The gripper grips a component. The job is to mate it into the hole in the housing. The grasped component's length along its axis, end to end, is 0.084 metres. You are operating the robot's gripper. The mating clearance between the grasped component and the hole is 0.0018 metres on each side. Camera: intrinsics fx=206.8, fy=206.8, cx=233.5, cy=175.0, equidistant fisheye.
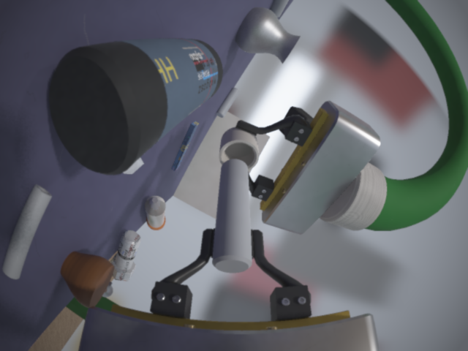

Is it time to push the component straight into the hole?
No. Move the component 3.7 mm right and 7.7 mm closer to the camera. Then guide it straight in.

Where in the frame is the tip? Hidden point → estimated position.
x=234, y=168

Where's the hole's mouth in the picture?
x=239, y=157

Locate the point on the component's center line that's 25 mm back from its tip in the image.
x=233, y=190

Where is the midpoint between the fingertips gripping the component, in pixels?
x=232, y=230

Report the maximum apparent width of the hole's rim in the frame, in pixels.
31

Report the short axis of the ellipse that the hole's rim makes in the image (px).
25

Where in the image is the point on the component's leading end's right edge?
x=245, y=168

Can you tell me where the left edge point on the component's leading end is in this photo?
x=223, y=168

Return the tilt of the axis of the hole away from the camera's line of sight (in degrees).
36

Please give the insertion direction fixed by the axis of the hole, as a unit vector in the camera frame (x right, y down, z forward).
[0.02, -0.66, 0.75]

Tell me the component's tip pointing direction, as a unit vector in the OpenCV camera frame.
[0.02, -0.66, 0.75]

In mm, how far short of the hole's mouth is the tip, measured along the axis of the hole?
5.0 mm

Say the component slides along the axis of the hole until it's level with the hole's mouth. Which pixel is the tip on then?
x=234, y=164
